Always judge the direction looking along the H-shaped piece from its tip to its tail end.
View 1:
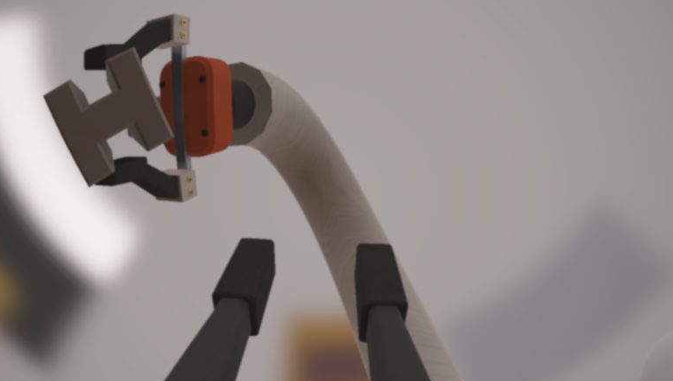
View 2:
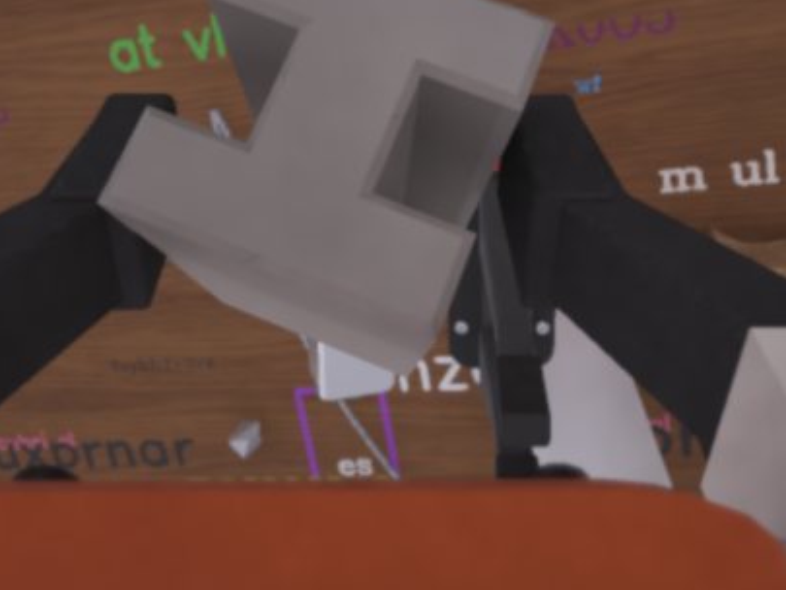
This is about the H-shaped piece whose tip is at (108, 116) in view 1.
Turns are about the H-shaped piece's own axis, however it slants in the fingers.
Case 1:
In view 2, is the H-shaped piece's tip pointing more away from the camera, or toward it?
away
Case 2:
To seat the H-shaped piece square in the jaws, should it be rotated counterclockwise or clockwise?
clockwise
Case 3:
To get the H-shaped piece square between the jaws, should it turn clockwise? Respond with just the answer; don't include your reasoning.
yes
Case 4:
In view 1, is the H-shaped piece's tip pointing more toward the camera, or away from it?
toward
